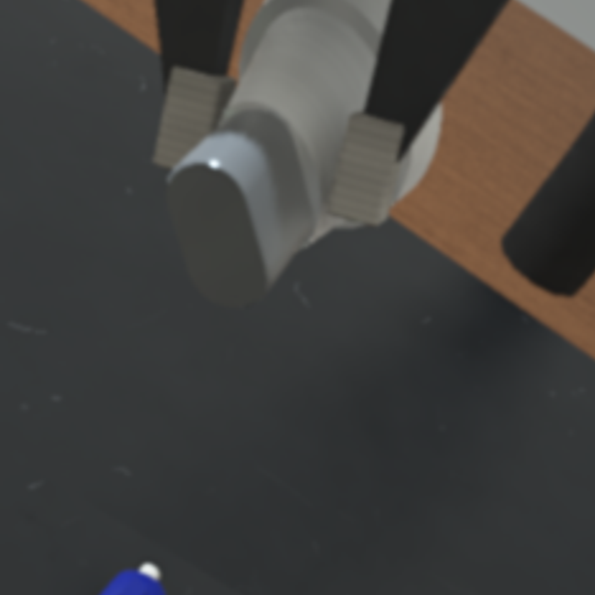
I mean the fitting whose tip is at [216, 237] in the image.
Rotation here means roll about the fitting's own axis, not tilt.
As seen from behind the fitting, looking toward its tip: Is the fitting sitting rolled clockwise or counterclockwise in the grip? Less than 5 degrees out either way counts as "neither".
Clockwise
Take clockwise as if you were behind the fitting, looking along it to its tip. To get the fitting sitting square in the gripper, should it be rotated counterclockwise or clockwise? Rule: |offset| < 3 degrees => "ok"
Counterclockwise
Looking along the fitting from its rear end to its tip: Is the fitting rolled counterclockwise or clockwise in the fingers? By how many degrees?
Clockwise, 23.8 degrees
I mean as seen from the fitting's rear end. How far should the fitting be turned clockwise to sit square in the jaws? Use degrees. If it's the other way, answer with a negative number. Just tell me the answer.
-23.8
